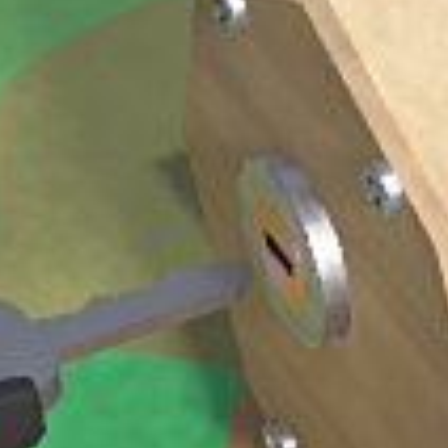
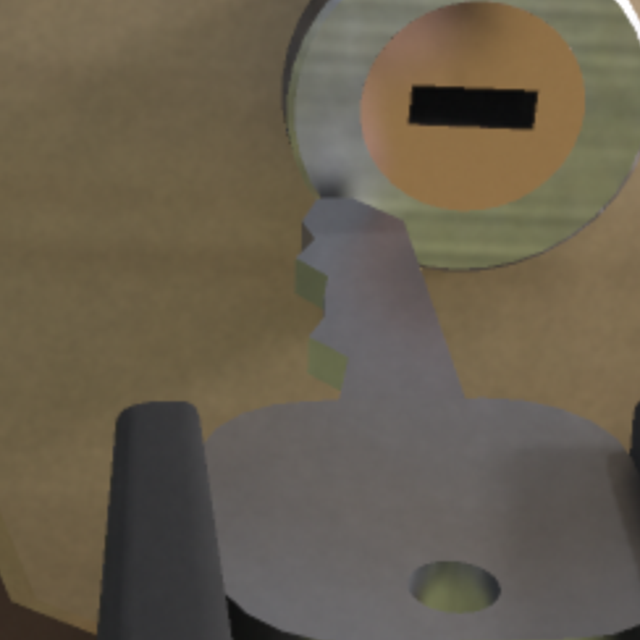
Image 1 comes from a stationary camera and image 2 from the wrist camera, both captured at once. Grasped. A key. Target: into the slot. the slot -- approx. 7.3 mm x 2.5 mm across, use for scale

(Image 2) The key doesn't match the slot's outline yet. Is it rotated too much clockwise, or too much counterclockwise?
It's rotated too much counterclockwise.
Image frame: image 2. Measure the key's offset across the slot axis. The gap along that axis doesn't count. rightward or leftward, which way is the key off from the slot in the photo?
leftward
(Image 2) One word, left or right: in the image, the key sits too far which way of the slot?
left
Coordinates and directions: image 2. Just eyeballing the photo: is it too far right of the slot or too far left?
It's too far left.
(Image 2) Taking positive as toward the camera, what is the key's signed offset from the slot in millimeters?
-3 mm
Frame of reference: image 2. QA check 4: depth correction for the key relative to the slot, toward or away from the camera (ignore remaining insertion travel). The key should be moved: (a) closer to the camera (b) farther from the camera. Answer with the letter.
a
